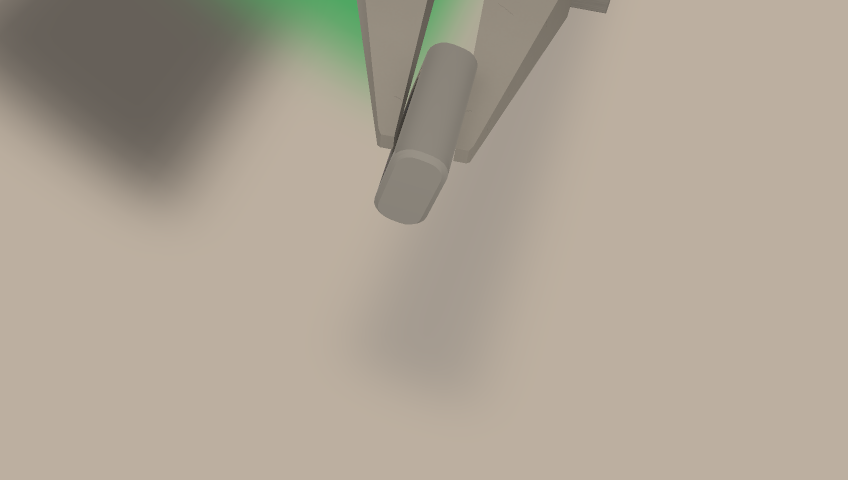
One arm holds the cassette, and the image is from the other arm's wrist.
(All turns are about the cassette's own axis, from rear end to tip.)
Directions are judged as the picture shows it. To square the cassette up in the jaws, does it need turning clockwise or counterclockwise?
Counterclockwise
